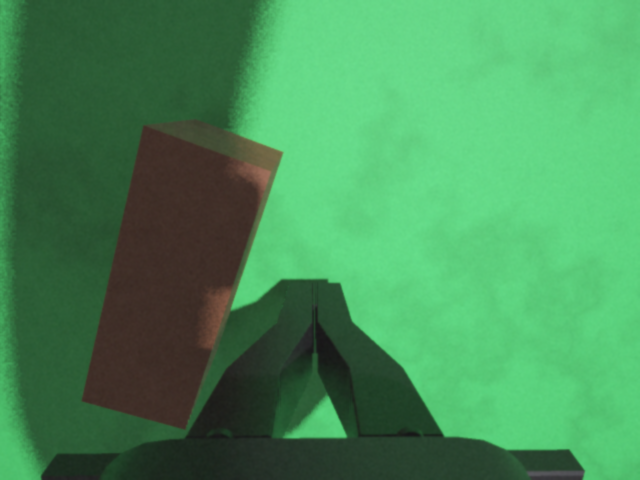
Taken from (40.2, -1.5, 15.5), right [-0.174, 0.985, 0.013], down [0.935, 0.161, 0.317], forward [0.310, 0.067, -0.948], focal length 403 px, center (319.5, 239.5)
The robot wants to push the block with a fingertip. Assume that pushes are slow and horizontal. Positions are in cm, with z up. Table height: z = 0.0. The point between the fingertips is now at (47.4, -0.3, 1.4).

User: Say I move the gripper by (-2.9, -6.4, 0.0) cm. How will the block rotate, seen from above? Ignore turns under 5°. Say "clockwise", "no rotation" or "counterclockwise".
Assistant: counterclockwise

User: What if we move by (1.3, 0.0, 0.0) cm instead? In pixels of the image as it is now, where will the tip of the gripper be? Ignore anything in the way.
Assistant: (309, 333)
